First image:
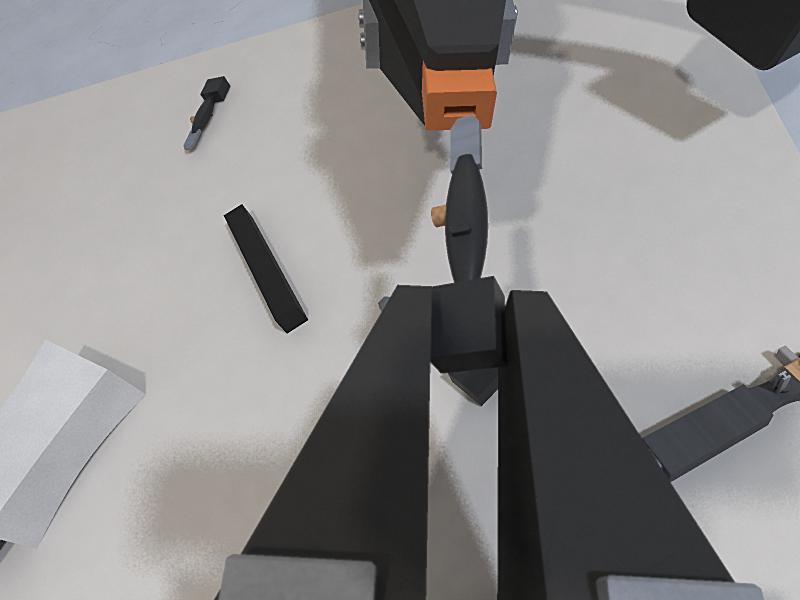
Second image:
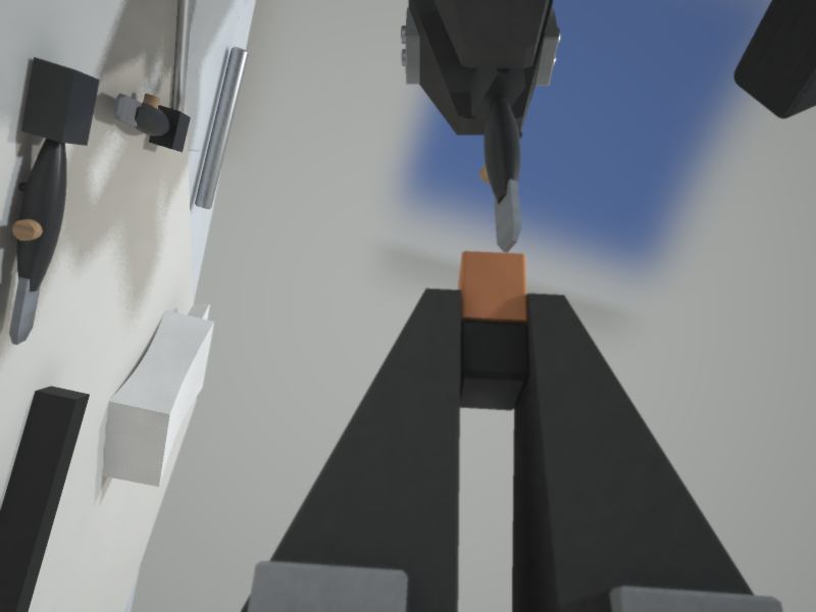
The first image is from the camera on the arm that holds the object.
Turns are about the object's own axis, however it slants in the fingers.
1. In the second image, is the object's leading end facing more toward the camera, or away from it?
toward
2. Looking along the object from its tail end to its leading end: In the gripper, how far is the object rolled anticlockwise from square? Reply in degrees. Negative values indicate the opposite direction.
24
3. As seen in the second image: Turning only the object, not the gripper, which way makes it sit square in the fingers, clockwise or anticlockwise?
anticlockwise
